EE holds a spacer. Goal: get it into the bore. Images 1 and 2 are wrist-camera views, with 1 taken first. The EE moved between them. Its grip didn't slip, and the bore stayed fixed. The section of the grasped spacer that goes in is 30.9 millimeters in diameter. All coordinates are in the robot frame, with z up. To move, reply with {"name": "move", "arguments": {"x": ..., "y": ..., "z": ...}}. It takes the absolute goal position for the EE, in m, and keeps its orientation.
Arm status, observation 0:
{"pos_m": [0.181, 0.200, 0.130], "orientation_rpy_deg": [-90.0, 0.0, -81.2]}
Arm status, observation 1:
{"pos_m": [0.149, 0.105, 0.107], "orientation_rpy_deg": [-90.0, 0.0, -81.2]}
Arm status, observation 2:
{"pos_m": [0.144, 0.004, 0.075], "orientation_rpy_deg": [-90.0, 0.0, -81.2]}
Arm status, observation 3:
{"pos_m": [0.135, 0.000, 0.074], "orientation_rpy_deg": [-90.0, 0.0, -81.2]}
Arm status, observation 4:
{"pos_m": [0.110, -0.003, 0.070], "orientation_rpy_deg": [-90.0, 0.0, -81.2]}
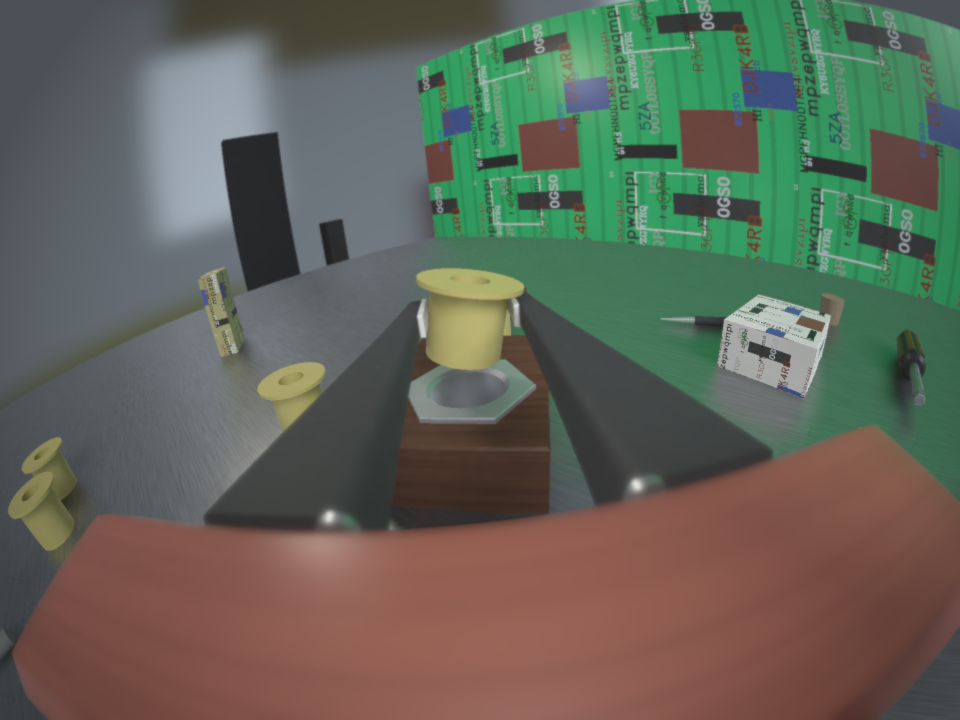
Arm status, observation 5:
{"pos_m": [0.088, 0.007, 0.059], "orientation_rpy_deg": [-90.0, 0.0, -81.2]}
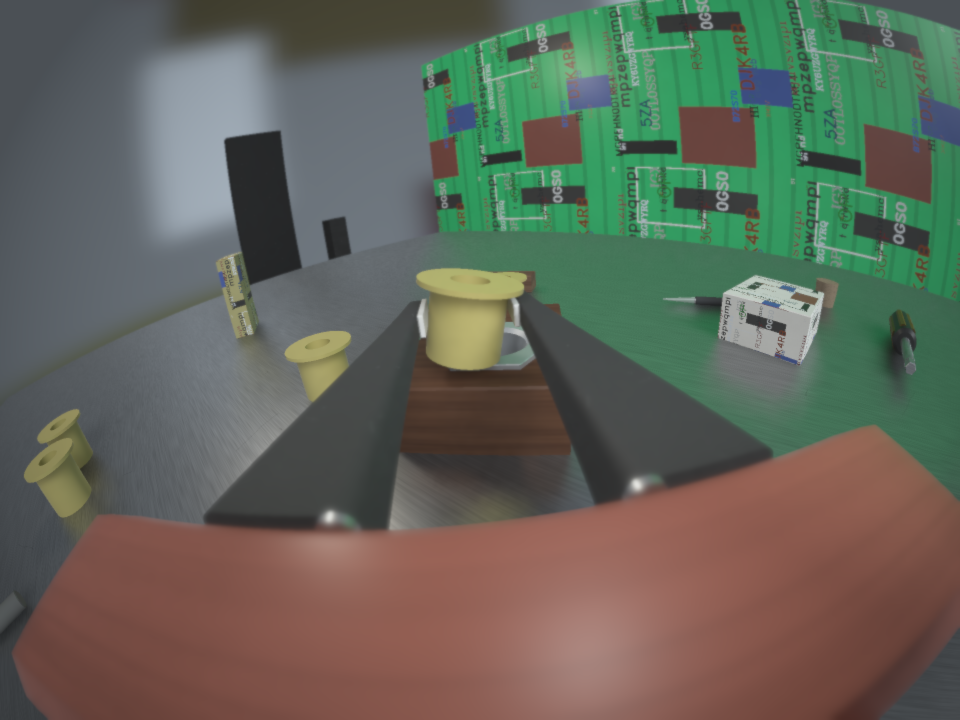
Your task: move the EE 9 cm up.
{"name": "move", "arguments": {"x": 0.088, "y": 0.007, "z": 0.149}}
